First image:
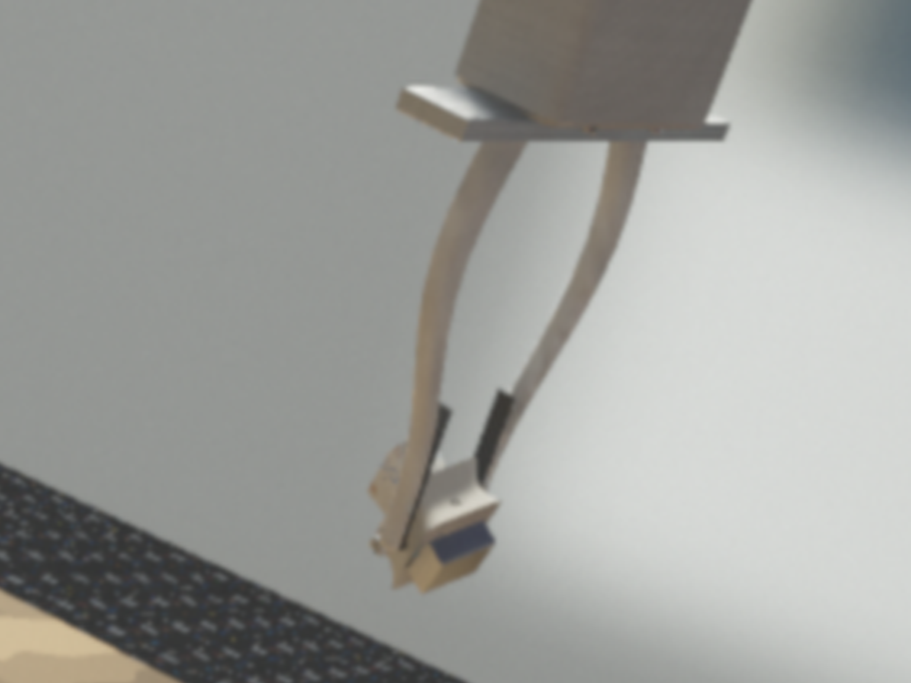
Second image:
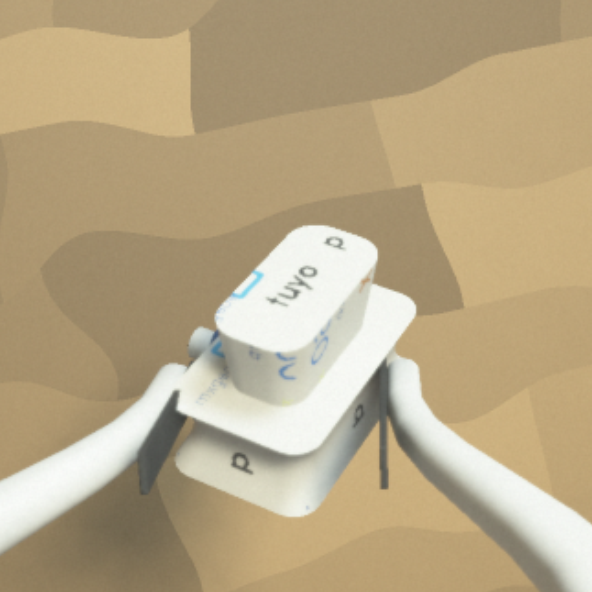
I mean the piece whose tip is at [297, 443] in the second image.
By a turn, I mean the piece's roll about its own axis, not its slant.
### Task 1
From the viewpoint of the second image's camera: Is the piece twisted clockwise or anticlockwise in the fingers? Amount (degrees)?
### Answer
Clockwise, 26°
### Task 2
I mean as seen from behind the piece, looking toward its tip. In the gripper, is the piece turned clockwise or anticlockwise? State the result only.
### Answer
Clockwise
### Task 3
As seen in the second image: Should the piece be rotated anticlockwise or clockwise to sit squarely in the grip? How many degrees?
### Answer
Anticlockwise, 26°
